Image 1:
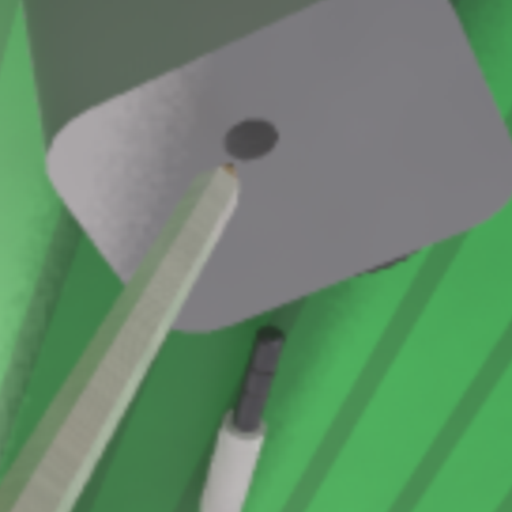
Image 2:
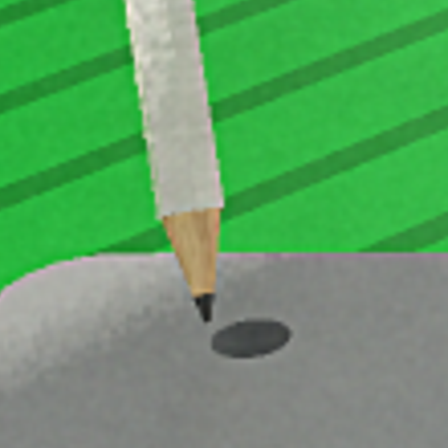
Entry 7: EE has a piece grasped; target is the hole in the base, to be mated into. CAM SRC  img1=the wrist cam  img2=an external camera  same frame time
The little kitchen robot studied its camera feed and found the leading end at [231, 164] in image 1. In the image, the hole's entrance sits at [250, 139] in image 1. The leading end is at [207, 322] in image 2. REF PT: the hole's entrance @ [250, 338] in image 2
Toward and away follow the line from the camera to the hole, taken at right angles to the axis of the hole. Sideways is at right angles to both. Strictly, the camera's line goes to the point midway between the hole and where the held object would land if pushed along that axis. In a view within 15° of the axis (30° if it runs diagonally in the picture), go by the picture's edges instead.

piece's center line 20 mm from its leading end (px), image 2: [177, 126]
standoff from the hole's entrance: 2 mm
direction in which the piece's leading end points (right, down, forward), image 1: [0.40, -0.34, 0.85]
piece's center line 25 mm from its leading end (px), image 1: [196, 224]
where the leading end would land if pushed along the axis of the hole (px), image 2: [209, 342]
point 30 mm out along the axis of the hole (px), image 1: [294, 280]
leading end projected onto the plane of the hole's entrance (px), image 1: [228, 154]
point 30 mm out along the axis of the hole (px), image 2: [219, 67]
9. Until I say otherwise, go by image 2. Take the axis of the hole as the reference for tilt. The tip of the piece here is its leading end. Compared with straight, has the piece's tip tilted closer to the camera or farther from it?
Closer to the camera.
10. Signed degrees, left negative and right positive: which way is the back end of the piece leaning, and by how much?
-2°
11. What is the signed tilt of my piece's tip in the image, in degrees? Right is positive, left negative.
2°
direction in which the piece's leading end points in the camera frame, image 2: [0.17, 0.95, -0.27]
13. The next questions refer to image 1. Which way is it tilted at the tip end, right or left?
right
